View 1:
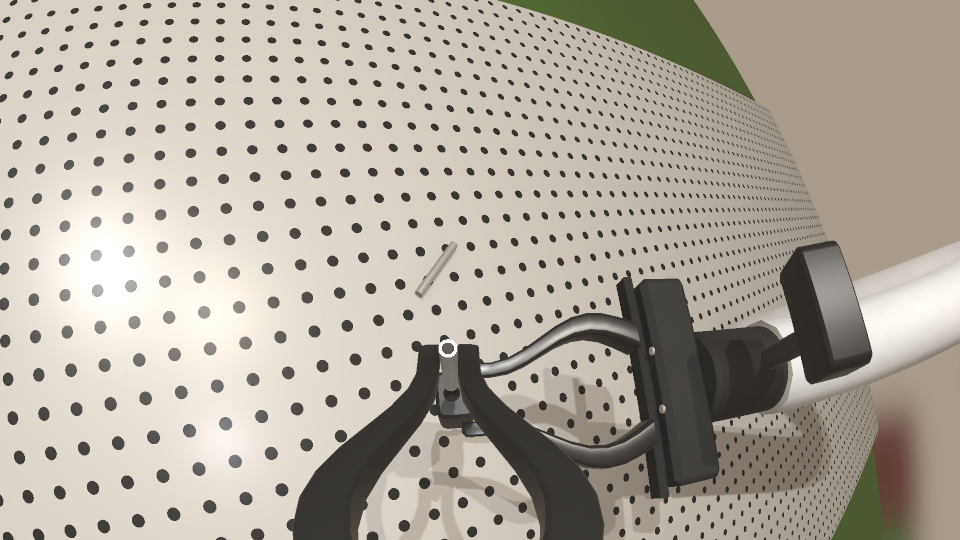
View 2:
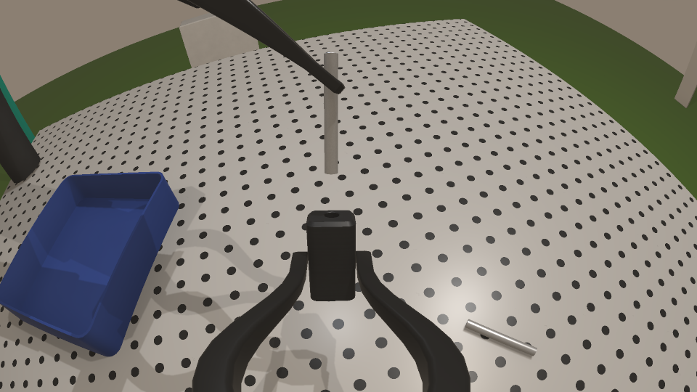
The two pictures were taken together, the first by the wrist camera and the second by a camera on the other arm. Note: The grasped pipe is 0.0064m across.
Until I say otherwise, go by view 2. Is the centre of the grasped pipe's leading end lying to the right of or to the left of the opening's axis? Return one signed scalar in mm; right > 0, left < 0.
0
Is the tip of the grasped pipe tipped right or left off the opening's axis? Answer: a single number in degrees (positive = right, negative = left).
-1
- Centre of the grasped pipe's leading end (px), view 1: [450, 384]
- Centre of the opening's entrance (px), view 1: [451, 393]
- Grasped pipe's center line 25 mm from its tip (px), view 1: [449, 370]
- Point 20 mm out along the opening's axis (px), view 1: [450, 385]
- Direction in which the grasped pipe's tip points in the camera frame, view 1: [-0.03, 0.43, 0.90]
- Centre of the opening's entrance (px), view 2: [331, 214]
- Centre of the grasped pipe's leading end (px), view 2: [331, 172]
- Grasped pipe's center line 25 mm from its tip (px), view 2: [331, 120]
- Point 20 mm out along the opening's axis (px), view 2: [331, 175]
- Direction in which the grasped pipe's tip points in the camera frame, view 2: [0.00, 0.95, 0.32]
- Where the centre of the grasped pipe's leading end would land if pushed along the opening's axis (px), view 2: [332, 214]
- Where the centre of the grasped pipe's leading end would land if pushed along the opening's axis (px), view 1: [451, 393]
